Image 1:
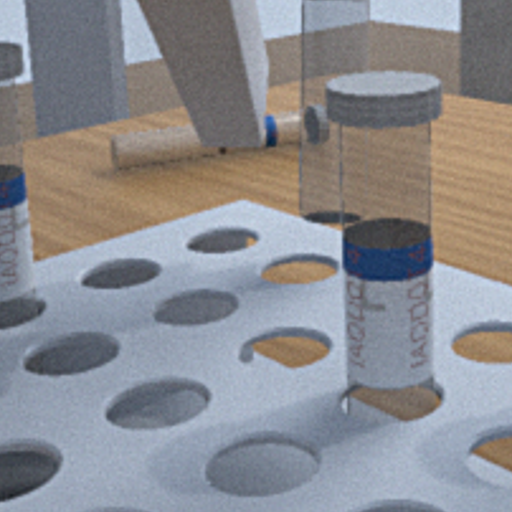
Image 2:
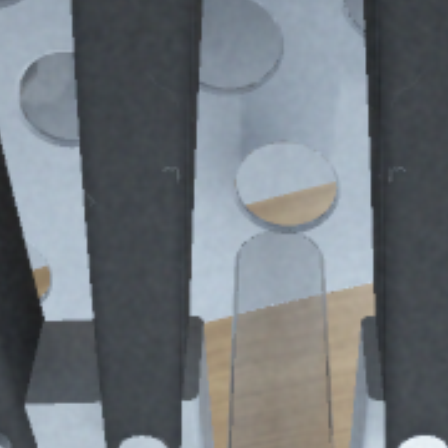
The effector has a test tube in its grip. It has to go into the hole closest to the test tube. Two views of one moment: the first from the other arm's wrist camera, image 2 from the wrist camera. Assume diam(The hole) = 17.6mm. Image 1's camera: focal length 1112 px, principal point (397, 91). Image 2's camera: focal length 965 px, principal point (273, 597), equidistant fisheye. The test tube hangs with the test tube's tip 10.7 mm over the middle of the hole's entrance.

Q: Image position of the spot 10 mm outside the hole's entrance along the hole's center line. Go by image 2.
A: (280, 217)
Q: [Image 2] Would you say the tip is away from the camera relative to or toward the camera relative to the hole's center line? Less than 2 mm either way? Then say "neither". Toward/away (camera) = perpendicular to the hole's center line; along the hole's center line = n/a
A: away
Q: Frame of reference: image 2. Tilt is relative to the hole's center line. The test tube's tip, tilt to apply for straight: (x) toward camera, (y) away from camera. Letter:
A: y
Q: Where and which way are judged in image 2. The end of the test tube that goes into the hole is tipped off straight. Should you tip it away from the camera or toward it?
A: away
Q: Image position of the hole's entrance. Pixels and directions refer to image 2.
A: (285, 188)
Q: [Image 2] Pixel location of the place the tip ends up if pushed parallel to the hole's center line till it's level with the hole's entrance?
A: (284, 229)
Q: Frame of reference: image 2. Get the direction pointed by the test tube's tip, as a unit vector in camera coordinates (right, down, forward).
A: [0.00, -0.86, 0.52]
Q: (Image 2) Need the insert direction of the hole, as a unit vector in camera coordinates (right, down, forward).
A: [0.09, -0.80, 0.59]
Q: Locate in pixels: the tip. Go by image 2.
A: (279, 261)
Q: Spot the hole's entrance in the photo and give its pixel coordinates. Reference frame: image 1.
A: (298, 268)
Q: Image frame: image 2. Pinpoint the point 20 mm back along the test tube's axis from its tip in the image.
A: (280, 341)
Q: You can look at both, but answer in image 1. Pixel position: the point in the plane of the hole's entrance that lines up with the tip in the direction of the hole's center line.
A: (333, 261)
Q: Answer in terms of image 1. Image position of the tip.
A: (331, 217)
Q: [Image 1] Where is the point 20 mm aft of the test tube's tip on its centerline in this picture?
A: (333, 131)
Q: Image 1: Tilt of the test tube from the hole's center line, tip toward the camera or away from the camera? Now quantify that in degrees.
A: 7° toward
